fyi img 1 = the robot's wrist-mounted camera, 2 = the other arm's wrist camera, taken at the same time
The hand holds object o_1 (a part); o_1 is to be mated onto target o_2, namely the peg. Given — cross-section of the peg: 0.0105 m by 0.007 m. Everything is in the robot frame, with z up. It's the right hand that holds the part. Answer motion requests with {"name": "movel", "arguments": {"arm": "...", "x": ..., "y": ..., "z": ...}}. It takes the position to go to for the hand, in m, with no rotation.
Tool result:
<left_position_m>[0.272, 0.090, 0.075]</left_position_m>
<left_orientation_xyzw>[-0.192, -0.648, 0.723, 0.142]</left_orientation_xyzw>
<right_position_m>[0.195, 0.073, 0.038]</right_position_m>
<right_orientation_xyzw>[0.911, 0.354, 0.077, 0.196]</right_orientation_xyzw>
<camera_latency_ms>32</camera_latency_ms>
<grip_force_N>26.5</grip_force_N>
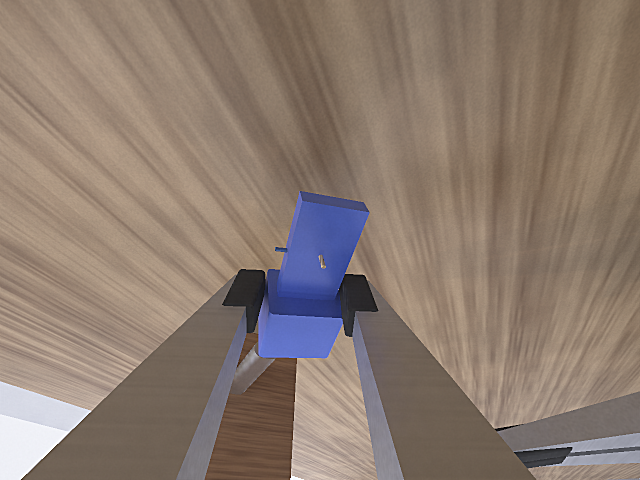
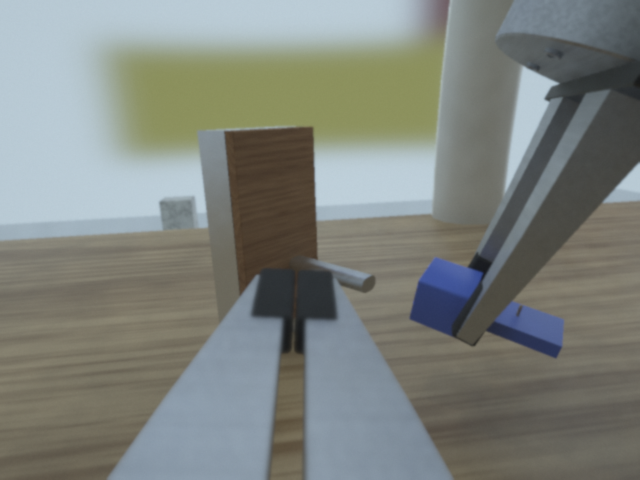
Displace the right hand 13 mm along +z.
{"name": "movel", "arguments": {"arm": "right", "x": 0.195, "y": 0.073, "z": 0.051}}
